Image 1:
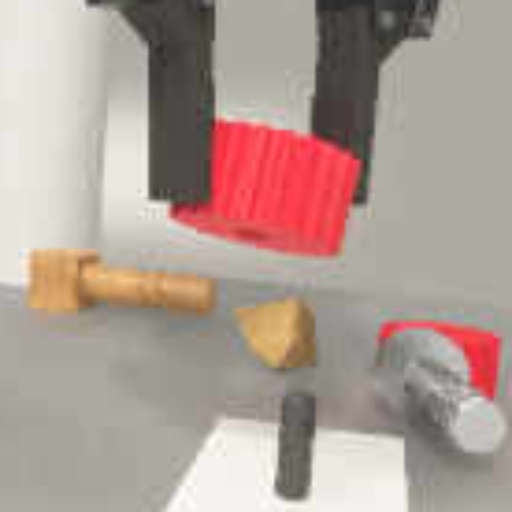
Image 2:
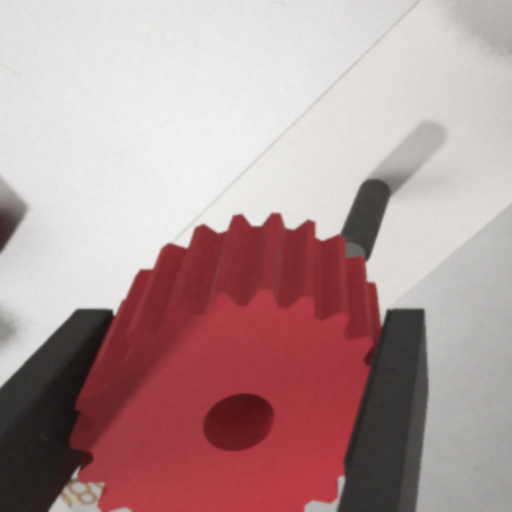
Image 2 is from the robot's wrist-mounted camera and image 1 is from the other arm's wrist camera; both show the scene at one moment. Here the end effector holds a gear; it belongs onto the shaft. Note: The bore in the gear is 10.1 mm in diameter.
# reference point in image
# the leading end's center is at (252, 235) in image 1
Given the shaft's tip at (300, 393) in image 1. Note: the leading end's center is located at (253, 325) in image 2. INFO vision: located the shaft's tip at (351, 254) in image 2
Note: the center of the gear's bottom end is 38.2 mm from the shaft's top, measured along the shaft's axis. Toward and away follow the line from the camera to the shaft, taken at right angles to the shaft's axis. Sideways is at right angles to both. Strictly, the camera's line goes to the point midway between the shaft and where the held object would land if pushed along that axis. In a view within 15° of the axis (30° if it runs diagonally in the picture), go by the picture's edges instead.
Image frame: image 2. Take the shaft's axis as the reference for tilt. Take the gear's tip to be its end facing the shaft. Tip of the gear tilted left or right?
Left
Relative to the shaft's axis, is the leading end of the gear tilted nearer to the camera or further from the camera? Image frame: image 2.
Further
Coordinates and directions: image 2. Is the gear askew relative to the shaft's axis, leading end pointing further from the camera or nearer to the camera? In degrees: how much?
12° further
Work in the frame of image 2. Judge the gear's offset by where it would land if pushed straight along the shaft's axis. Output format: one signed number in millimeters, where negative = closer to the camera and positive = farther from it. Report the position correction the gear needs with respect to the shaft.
10.0
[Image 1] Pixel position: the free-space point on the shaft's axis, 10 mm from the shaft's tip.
(303, 354)
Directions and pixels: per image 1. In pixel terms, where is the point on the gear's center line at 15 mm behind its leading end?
(266, 177)
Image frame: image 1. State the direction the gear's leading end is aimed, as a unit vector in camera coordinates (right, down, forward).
[-0.23, 0.97, -0.09]
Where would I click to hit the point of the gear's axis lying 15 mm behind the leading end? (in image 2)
(245, 384)
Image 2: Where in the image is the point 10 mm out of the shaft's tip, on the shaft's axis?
(340, 283)
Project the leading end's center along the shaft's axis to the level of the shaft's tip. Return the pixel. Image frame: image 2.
(315, 202)
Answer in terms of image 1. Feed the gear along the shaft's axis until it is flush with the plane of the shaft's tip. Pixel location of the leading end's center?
(242, 382)
